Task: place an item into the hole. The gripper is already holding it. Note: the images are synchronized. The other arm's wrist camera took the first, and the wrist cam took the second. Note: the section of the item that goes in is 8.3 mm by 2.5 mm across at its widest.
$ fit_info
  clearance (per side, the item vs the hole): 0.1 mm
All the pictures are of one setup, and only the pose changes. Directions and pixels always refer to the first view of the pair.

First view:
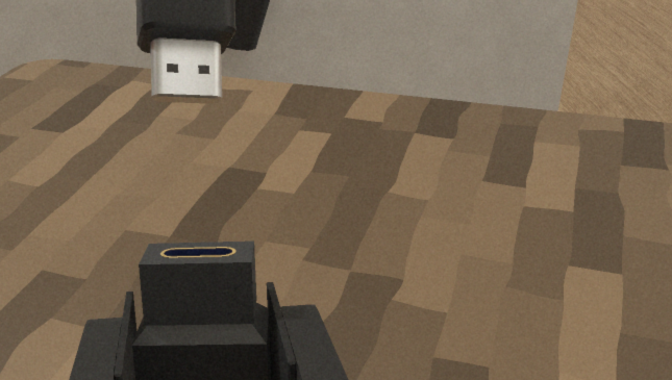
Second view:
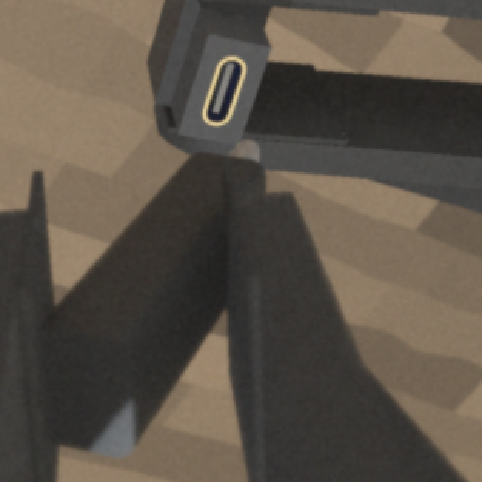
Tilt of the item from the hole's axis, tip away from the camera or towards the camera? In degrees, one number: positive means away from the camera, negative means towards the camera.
-28
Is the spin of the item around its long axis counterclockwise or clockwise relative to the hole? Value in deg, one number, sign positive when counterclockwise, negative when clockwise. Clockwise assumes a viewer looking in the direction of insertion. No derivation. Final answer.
17
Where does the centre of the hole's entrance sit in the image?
(198, 252)
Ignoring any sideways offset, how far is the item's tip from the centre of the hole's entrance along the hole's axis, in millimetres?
19 mm

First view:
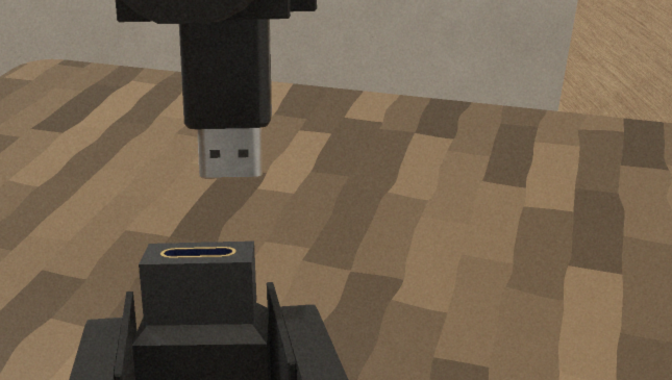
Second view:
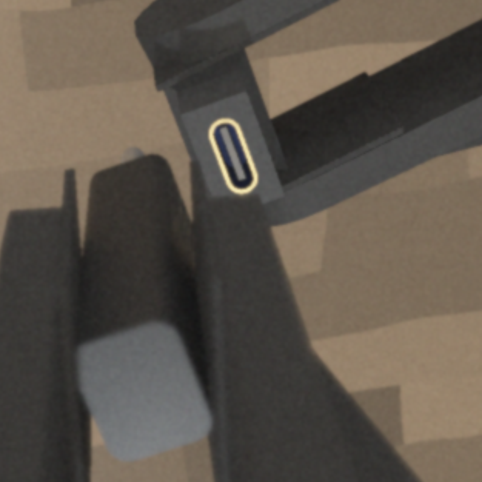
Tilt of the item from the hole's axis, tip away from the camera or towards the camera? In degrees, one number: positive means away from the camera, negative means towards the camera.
-2
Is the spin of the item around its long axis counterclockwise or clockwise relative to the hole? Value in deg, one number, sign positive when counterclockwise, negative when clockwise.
-1
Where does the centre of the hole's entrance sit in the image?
(198, 252)
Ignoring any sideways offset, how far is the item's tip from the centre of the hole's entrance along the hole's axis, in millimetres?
7 mm

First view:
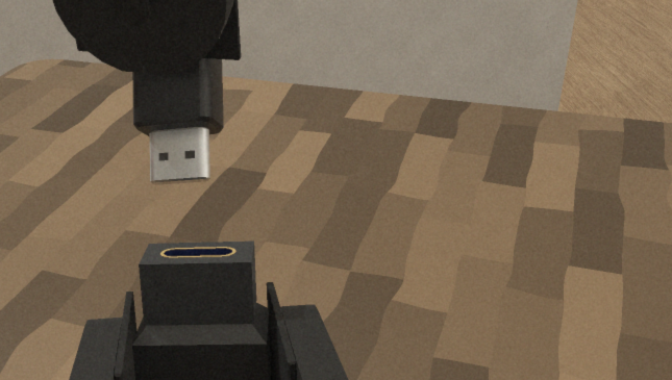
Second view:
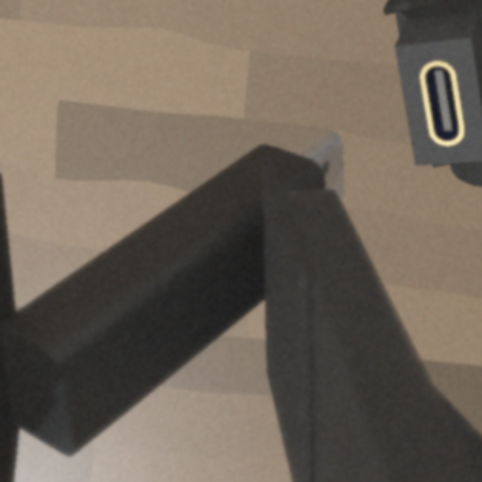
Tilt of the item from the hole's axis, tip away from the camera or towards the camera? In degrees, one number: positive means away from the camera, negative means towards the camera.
-24
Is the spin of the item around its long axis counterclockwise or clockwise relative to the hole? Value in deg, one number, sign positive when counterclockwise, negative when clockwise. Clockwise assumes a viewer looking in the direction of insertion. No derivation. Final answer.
-10
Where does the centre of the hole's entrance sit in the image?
(198, 252)
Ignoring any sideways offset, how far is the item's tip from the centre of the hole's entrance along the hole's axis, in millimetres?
6 mm

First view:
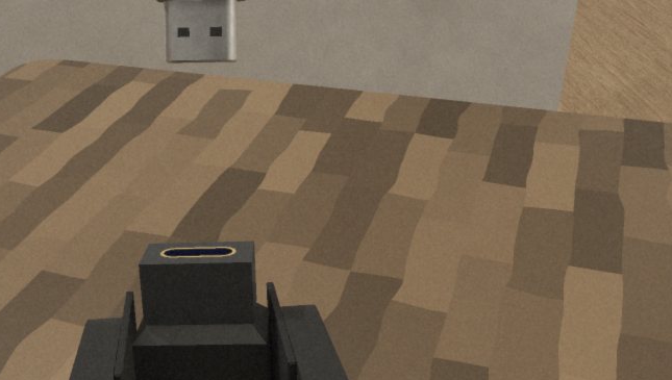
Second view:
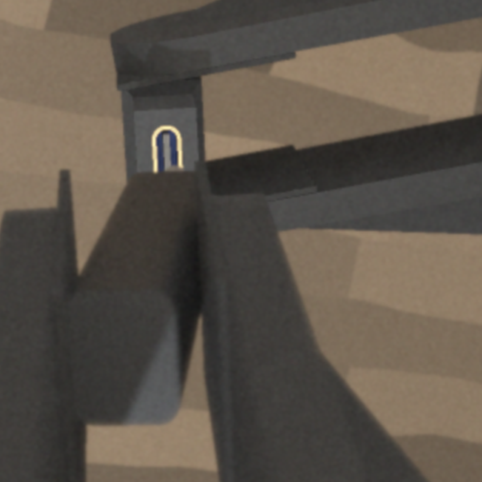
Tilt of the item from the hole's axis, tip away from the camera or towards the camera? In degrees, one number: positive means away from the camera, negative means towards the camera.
-8
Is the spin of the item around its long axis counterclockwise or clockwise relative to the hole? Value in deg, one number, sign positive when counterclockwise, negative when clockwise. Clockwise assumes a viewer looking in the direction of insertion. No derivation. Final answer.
0
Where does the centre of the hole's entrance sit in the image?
(198, 252)
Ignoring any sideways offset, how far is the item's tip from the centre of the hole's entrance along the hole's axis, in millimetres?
23 mm
